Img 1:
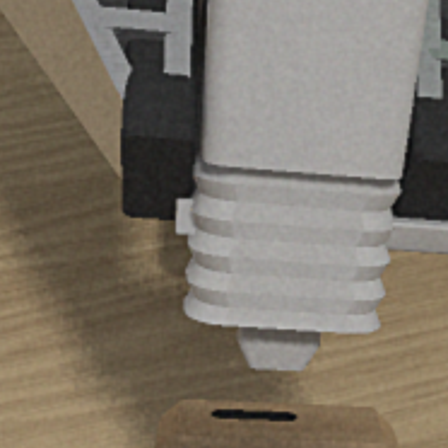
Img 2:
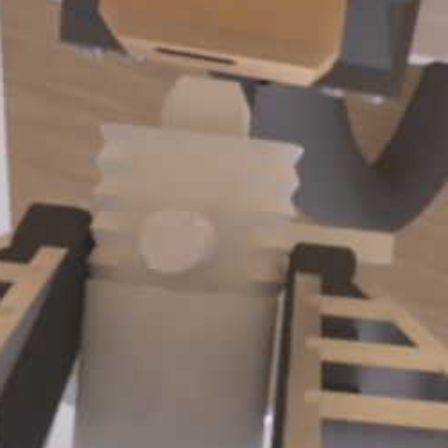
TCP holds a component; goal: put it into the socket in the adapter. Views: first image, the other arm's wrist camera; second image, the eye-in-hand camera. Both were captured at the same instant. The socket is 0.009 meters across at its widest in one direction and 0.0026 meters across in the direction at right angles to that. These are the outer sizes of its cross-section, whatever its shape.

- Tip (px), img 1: [276, 367]
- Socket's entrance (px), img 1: [254, 415]
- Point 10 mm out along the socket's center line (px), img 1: [259, 320]
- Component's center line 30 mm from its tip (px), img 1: [308, 56]
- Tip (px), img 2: [209, 80]
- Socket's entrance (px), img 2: [195, 56]
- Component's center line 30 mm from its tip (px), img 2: [181, 371]
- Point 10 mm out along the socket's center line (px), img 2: [182, 148]
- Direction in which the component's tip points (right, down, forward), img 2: [0.11, -0.99, -0.05]
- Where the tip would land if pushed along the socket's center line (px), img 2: [214, 47]
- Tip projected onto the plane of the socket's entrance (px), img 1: [274, 396]

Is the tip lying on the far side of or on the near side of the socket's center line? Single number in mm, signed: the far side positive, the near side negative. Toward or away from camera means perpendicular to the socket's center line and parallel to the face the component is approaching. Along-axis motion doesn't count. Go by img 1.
5.4

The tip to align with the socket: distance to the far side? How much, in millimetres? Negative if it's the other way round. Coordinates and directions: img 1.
-5.4

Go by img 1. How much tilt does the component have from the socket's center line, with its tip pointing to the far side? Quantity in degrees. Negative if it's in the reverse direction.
0

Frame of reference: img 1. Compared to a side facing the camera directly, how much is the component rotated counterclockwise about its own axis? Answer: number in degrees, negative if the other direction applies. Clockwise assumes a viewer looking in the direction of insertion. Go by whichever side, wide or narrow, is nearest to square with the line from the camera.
8

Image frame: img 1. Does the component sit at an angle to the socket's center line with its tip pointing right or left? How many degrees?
Left, 2 degrees

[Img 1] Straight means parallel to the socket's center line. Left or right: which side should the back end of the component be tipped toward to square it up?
Left

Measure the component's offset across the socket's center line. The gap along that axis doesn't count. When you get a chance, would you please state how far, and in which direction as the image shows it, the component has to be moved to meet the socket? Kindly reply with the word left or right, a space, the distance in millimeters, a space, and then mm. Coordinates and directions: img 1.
left 2.0 mm

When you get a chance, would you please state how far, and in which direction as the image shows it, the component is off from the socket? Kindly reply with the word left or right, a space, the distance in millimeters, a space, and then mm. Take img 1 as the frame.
right 2.0 mm
